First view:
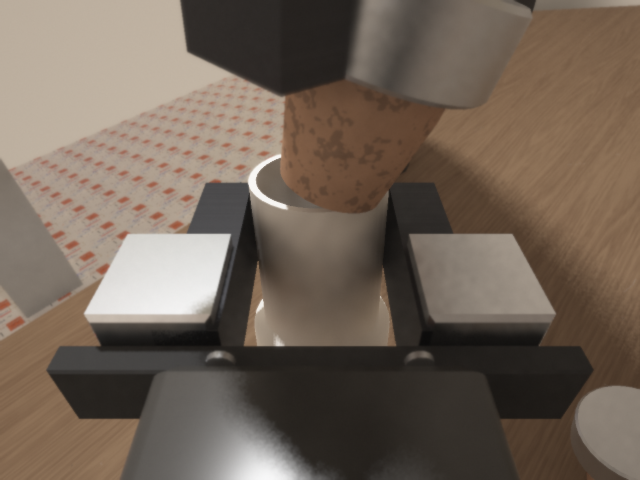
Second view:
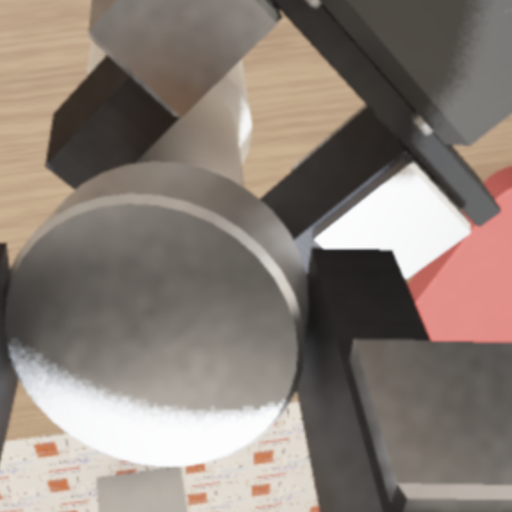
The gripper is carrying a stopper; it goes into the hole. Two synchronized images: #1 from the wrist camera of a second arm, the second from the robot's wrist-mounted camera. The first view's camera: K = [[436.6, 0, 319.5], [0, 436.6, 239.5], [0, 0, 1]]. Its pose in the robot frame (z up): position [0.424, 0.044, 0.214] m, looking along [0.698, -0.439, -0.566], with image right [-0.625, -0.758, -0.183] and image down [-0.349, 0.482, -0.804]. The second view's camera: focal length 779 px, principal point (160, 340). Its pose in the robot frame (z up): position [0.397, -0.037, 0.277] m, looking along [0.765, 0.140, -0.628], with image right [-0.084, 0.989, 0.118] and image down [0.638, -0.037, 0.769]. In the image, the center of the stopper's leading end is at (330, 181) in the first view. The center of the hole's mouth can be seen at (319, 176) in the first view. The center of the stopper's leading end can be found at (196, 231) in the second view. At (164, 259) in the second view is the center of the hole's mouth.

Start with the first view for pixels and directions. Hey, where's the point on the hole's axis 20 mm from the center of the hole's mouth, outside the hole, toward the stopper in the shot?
(317, 98)
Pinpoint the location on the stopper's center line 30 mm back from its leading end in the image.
(379, 50)
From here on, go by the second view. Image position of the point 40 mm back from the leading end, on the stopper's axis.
(153, 330)
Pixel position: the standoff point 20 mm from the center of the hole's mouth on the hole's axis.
(164, 326)
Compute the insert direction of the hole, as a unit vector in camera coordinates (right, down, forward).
[0.01, -0.70, 0.71]
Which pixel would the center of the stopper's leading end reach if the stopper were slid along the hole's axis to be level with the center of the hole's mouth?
(196, 217)
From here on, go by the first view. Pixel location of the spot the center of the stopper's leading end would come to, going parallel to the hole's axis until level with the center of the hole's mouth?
(331, 198)
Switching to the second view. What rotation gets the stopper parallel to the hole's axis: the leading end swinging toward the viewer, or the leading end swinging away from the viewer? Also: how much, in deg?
toward, 15°
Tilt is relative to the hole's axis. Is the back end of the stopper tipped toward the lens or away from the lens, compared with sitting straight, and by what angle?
Toward the lens, 15°
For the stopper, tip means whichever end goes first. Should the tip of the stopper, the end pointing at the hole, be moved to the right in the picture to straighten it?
No
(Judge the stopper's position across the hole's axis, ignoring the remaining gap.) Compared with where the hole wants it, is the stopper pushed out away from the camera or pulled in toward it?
Pulled in
